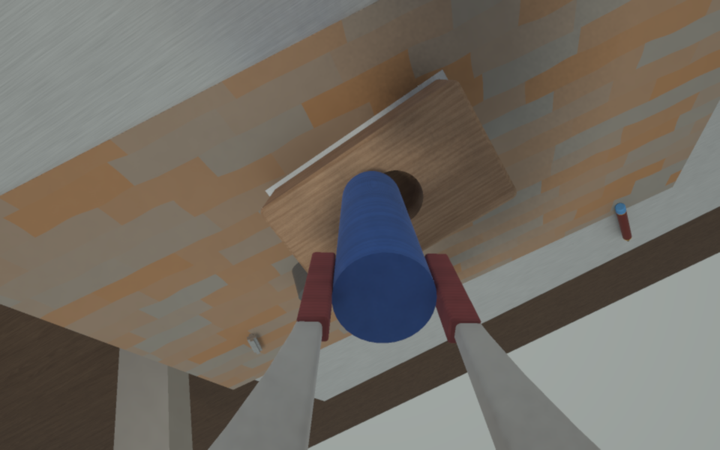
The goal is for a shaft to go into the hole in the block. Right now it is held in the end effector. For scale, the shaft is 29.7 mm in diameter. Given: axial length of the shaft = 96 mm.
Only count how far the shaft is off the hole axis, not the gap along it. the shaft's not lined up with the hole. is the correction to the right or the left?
to the right

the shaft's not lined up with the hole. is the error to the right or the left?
to the left

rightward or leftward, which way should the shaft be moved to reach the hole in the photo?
rightward

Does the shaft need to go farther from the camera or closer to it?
Farther from the camera, by 6 mm.
